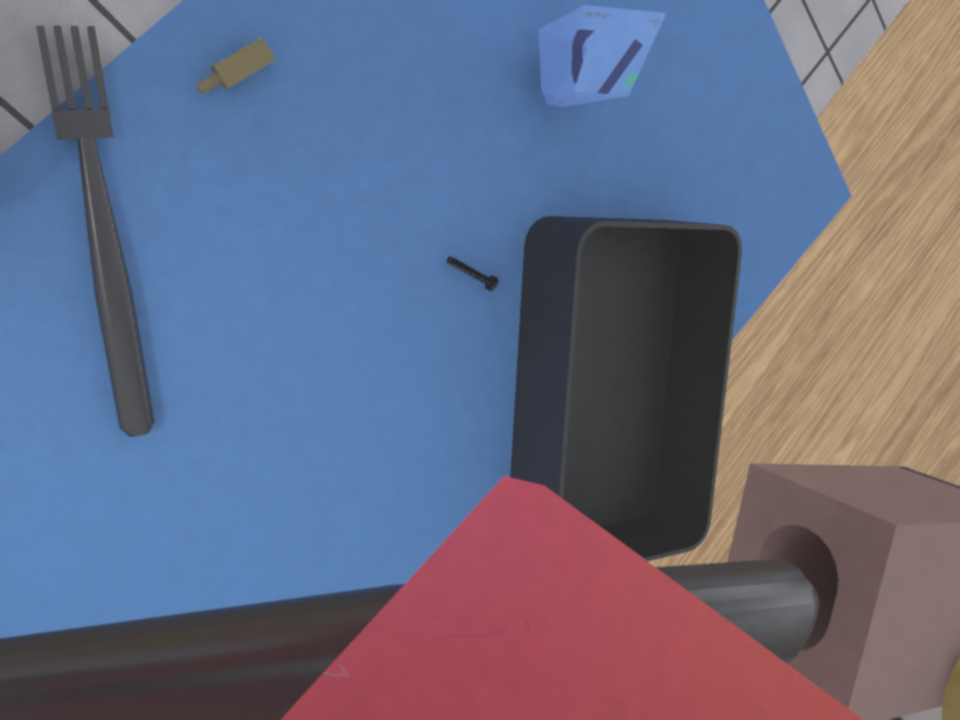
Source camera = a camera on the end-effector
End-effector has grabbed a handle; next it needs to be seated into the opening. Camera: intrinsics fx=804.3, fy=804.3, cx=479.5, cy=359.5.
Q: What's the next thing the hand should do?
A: Turn the handle 3° counterclockwise, as seen from its tail end. Move the handle 2.8 mm up in the image and 5.6 mm farther from the camera. Then slide it straight in.
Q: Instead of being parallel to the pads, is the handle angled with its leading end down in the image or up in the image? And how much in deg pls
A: 0°
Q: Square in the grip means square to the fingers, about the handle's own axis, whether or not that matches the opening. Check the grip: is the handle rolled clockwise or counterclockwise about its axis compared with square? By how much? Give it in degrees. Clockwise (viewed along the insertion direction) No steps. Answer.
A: 6° counterclockwise
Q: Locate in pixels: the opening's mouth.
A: (792, 587)
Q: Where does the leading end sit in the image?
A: (798, 608)
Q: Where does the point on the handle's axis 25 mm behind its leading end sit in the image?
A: (651, 625)
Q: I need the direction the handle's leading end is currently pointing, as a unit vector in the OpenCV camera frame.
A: [0.86, 0.08, 0.50]
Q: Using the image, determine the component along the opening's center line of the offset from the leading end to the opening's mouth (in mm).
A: 6.6
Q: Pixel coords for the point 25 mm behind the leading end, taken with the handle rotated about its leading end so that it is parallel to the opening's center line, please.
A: (651, 625)
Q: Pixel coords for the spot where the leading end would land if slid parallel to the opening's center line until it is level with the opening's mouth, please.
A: (831, 604)
